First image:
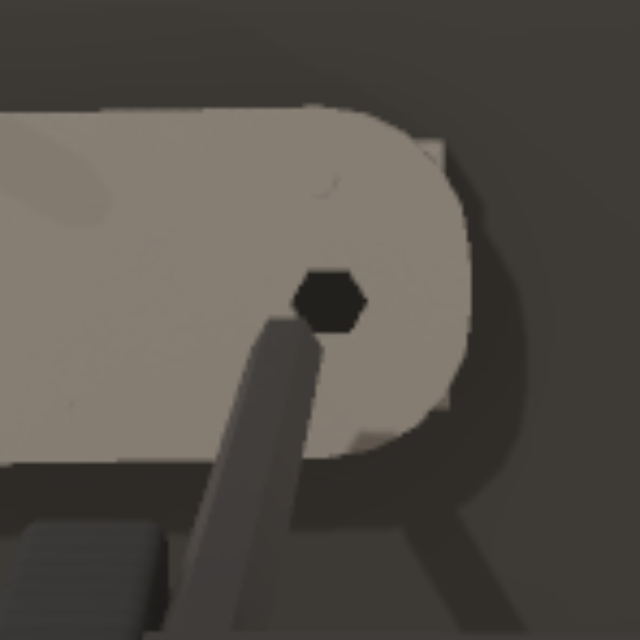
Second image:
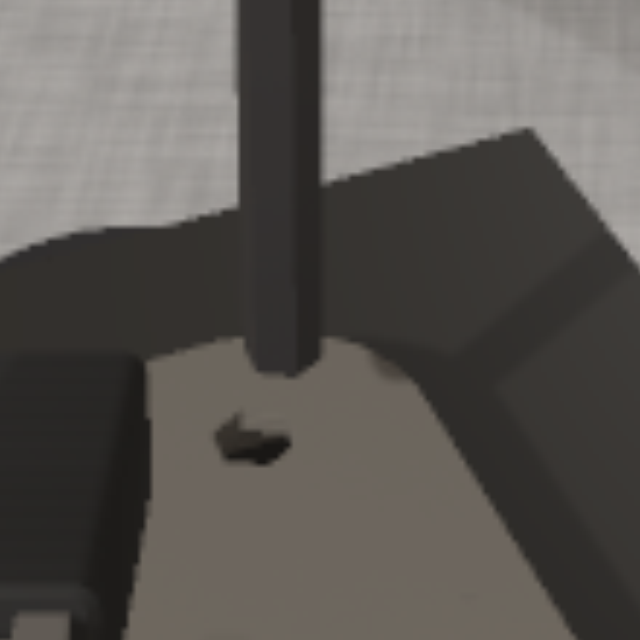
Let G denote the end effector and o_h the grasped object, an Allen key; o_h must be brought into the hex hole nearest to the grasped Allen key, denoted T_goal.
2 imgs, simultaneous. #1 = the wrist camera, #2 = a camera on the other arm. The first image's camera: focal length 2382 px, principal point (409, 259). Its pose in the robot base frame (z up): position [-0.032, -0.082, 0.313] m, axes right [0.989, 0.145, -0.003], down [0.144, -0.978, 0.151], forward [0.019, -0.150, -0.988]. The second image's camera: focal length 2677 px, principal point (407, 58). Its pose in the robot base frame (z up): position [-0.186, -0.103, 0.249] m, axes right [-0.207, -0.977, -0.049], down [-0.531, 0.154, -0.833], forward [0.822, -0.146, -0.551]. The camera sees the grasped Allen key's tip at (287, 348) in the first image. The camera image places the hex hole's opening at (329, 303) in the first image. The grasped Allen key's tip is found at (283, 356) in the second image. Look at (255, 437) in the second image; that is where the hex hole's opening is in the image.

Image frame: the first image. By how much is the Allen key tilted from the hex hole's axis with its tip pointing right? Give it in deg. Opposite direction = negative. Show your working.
Tip at (287, 348)
50 mm back along its center line: (233, 557)
If it were straight, that would be at (241, 506)
The difference has a component of 9.1 px left
At about 16.83 px/mm, that's 9.1 / 16.83 = 0.5 mm
Its tail end leans asin(0.5 / 50) = 1° that way, so its tip points right
Answer: 1
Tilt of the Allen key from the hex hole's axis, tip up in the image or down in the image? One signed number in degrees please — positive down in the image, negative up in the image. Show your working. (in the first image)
Tip at (287, 348)
50 mm back along its center line: (233, 557)
If it were straight, that would be at (241, 506)
The difference has a component of 51.4 px down in the image
At about 16.35 px/mm, that's 51.4 / 16.35 = 3.1 mm
Its tail end leans asin(3.1 / 50) = 4° that way, so its tip points up in the image
Answer: -4
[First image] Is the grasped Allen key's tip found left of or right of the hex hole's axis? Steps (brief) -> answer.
Tip at (287, 348), hex hole at (329, 303)
Gap along the axis ≈ 9.5 mm
Pushed straight in, it lands at (293, 327)
Its miss has a component of 35.8 px left
Scale that way ≈ 11.92 px/mm
Offset = 35.8 / 11.92 = 3.0 mm
Answer: left
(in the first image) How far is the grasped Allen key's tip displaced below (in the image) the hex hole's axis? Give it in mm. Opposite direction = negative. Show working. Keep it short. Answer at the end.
Tip at (287, 348), hex hole at (329, 303)
Gap along the axis ≈ 9.5 mm
Pushed straight in, it lands at (293, 327)
Its miss has a component of 23.3 px down in the image
Scale that way ≈ 11.74 px/mm
Offset = 23.3 / 11.74 = 2.0 mm
Answer: 2.0
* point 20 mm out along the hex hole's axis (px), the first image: (319, 348)
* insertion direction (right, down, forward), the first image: [0.00, -0.15, 0.99]
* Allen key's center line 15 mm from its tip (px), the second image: (280, 186)
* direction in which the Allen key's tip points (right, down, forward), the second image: [-0.01, 0.84, 0.54]
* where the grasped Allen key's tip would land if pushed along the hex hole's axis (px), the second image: (293, 455)
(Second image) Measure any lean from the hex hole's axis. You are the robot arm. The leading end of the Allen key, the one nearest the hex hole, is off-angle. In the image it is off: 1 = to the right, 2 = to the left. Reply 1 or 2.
2
